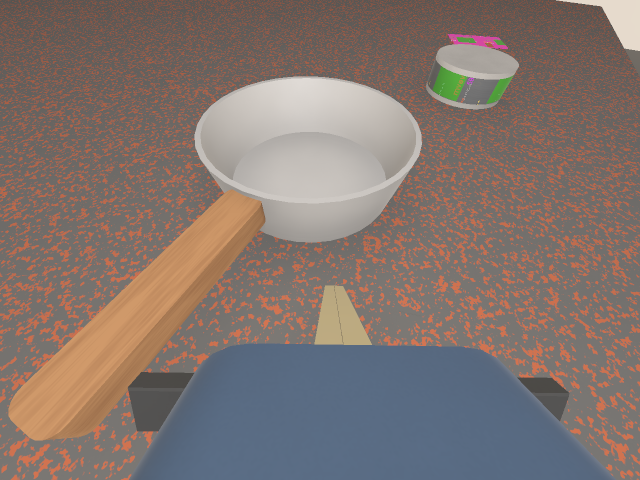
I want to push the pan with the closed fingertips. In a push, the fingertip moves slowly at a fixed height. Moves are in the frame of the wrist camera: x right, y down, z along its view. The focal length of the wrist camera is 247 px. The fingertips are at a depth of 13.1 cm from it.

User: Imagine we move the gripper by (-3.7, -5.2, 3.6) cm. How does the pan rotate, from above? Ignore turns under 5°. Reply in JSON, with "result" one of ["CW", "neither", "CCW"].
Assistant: {"result": "CW"}

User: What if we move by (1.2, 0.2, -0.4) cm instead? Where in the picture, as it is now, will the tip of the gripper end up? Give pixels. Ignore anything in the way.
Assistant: (358, 297)
